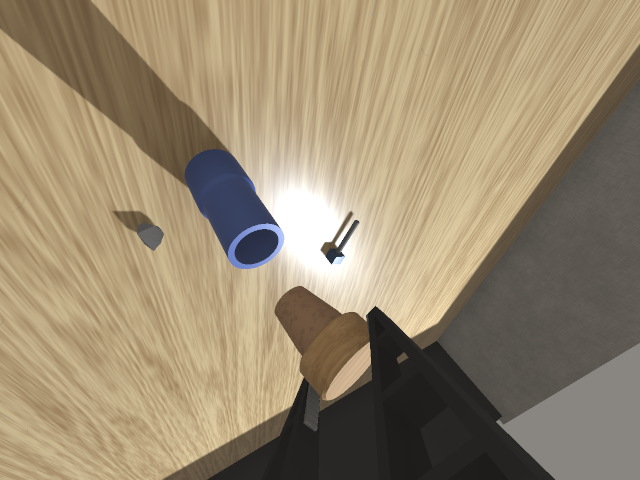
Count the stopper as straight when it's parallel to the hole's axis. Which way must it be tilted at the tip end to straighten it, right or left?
right
